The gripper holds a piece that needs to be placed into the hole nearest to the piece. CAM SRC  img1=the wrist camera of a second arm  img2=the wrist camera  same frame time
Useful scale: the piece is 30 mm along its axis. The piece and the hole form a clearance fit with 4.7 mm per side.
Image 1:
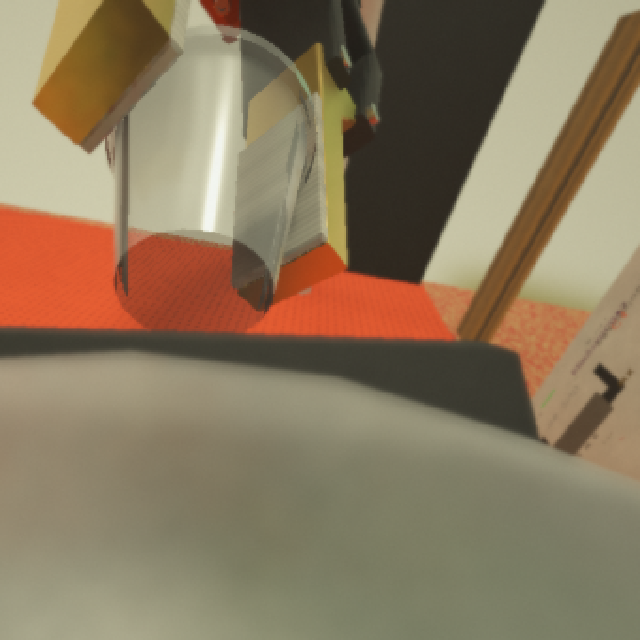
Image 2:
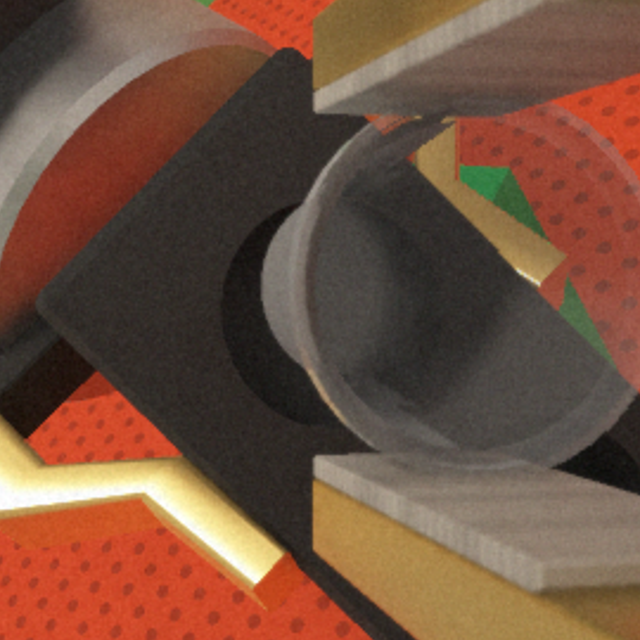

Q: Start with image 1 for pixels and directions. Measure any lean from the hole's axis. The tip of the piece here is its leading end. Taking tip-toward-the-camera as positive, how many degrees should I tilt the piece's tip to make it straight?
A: -3 degrees
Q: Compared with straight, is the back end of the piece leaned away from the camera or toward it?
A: Away from the camera
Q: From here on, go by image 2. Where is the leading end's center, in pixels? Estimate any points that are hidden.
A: (356, 285)
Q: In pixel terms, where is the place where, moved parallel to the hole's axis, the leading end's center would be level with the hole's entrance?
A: (293, 300)
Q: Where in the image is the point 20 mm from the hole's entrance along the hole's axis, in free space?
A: (396, 301)
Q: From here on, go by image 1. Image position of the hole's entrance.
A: (167, 451)
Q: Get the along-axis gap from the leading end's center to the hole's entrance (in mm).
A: 22 mm
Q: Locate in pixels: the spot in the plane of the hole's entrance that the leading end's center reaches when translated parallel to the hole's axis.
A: (190, 438)
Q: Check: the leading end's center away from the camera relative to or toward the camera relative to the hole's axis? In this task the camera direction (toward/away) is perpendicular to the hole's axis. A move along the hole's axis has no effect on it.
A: toward
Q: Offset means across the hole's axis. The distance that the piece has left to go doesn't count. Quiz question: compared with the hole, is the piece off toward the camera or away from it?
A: Toward it
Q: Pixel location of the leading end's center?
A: (192, 294)
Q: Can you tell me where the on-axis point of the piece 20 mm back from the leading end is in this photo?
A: (204, 194)
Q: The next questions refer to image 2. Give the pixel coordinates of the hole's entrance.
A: (333, 312)
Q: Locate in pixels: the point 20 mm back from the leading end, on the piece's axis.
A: (433, 284)
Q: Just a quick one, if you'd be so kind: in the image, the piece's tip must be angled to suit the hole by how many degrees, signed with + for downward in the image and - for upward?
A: +5°
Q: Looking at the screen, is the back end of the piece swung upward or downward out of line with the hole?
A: downward
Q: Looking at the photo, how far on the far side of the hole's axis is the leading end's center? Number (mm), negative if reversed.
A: -5
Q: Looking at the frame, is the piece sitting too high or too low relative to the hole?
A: Too high
